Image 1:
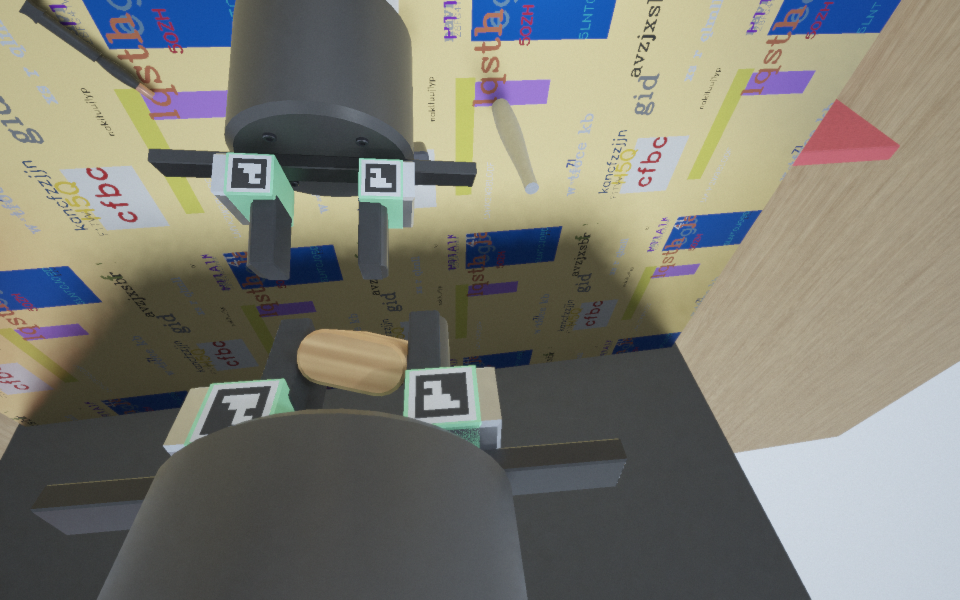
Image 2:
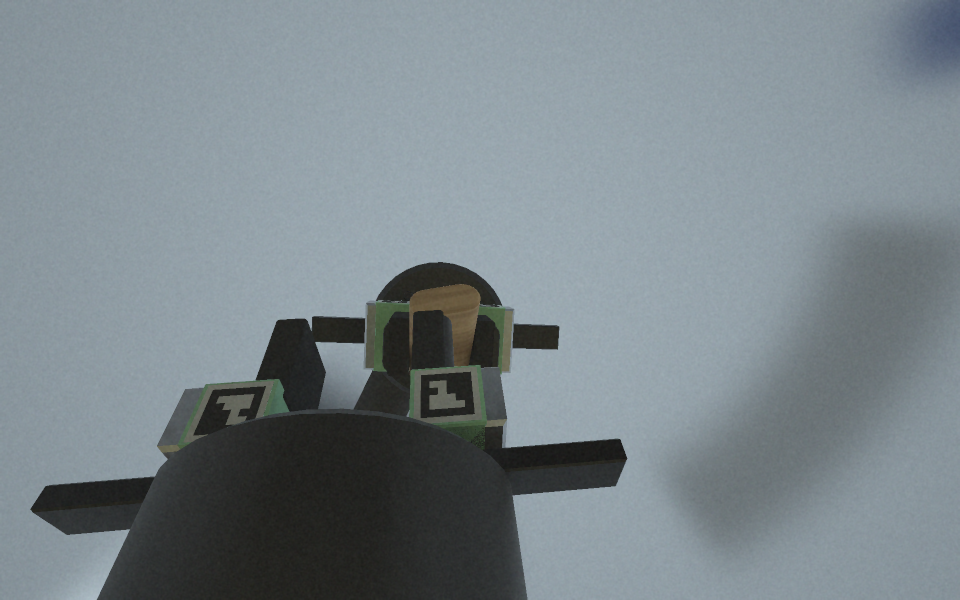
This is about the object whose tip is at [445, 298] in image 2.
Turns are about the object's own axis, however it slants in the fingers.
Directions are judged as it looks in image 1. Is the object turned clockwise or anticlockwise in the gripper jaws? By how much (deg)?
16° clockwise
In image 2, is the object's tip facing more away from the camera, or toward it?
toward
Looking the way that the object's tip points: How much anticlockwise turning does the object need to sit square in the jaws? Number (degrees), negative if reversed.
16
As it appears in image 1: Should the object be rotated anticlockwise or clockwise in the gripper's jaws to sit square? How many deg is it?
16° anticlockwise
